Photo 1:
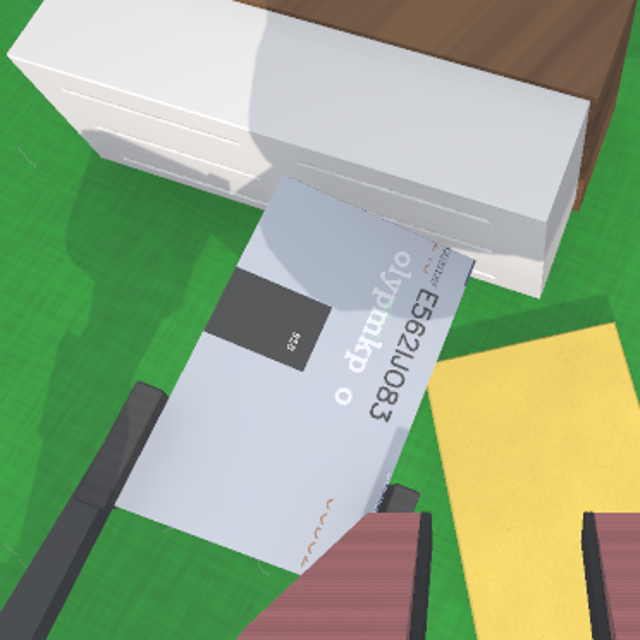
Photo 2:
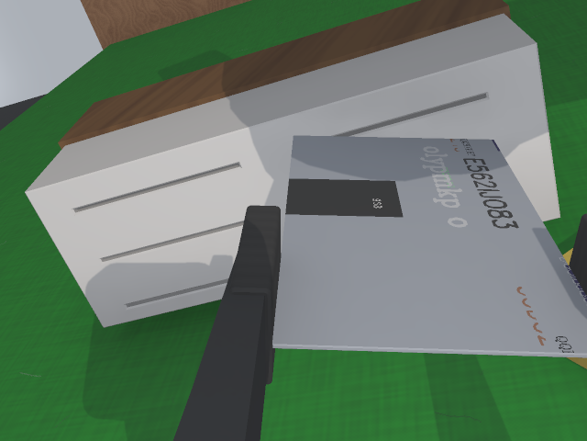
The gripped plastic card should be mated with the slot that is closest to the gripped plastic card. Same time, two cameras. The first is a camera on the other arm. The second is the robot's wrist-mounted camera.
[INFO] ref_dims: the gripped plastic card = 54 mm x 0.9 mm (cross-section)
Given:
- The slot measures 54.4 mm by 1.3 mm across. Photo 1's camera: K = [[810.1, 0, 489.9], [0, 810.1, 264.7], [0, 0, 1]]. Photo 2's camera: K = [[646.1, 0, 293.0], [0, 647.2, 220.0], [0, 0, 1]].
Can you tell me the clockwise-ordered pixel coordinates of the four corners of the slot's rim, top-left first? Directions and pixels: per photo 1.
(299, 161), (485, 219), (486, 221), (300, 164)
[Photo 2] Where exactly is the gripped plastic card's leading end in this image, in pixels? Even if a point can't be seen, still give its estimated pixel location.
(392, 138)
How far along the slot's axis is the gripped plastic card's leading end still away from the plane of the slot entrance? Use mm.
7.4 mm
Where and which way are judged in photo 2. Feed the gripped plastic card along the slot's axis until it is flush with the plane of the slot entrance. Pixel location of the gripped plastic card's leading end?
(390, 128)
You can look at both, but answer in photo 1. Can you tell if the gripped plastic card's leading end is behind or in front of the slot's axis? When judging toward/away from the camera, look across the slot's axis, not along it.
behind
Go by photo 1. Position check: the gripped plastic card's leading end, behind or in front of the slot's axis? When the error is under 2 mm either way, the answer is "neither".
neither
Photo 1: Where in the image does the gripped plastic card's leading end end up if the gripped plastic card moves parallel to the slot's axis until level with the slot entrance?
(392, 194)
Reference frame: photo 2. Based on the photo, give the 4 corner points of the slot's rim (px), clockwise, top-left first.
(299, 146), (482, 94), (483, 99), (300, 150)
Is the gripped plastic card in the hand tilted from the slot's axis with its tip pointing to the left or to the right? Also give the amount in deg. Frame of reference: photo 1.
0°
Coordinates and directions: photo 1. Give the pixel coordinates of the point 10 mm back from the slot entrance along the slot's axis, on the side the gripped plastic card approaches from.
(376, 224)
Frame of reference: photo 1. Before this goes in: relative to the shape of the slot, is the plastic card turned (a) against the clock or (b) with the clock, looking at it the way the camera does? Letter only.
b
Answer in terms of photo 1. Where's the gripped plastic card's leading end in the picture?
(381, 218)
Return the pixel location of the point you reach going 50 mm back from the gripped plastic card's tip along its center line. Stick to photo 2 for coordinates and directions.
(416, 233)
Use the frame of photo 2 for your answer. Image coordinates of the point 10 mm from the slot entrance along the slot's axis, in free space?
(392, 137)
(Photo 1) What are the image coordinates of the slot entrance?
(391, 191)
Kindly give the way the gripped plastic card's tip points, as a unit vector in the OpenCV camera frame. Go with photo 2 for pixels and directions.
[0.04, -0.50, 0.87]
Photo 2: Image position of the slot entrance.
(389, 123)
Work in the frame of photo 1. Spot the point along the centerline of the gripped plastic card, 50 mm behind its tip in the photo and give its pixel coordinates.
(300, 398)
